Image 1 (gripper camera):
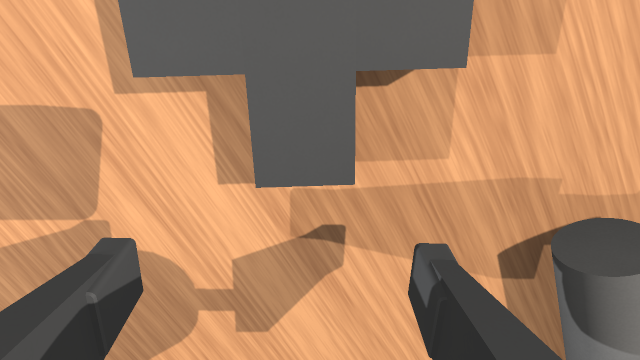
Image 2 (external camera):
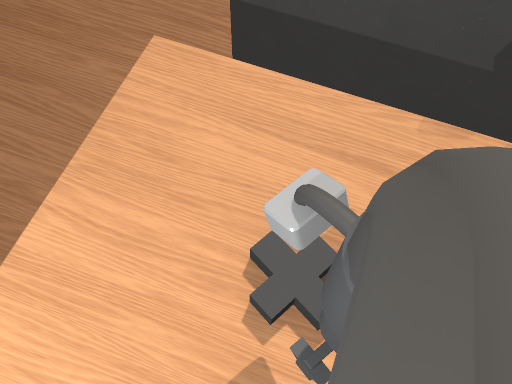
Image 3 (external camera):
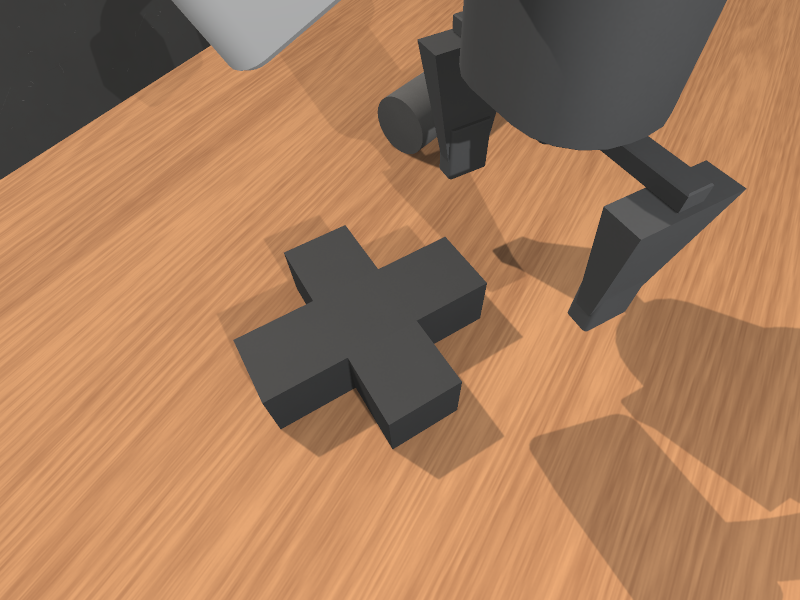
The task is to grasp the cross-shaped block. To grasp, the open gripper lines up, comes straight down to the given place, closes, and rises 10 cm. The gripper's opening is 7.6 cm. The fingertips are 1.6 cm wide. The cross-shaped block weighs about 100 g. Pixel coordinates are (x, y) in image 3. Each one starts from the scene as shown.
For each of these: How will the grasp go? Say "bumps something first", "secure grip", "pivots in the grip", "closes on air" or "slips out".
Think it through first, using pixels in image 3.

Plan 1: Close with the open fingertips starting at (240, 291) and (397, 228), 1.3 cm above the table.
Way in: clear.
The fingers overlap it by 1.3 cm from their tips.
Width at the pads: 2.9 cm
Once gripped, the pads press on it head-on.
Weight: about 100 g
Center of mass: (367, 328), 4.2 cm horizontally from the middle of where it's gripped
The pads can hold that.
Answer: secure grip

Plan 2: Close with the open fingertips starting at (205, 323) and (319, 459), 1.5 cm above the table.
Way in: clear.
The fingers overlap it by 1.1 cm from their tips.
Width at the pads: 3.0 cm
Once gripped, the pads press on it about 5° from head-on.
Weight: about 100 g
Center of mass: (367, 328), 4.5 cm horizontally from the middle of where it's gripped
The pads can hold that.
Answer: secure grip

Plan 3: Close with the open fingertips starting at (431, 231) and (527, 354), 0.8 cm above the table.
Way in: clear.
The fingers overlap it by 1.8 cm from their tips.
Width at the pads: 2.8 cm
Once gripped, the pads press on it head-on.
Weight: about 100 g
Center of mass: (367, 328), 4.7 cm horizontally from the middle of where it's gripped
The pads can hold that.
Answer: secure grip

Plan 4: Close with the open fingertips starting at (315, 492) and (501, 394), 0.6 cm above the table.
Way in: clear.
The fingers overlap it by 2.0 cm from their tips.
Width at the pads: 2.8 cm
Once gripped, the pads press on it head-on.
Weight: about 100 g
Center of mass: (367, 328), 4.3 cm horizontally from the middle of where it's gripped
The pads can hold that.
Answer: secure grip
